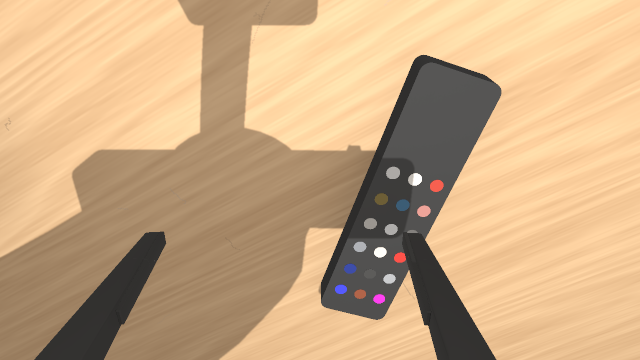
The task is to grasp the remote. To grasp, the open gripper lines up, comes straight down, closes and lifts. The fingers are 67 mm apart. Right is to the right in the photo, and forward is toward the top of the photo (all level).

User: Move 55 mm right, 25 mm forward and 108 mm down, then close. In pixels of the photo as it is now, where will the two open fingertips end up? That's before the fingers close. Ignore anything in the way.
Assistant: (344, 60) and (486, 61)

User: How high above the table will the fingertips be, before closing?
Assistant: 4 mm

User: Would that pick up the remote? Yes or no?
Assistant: No
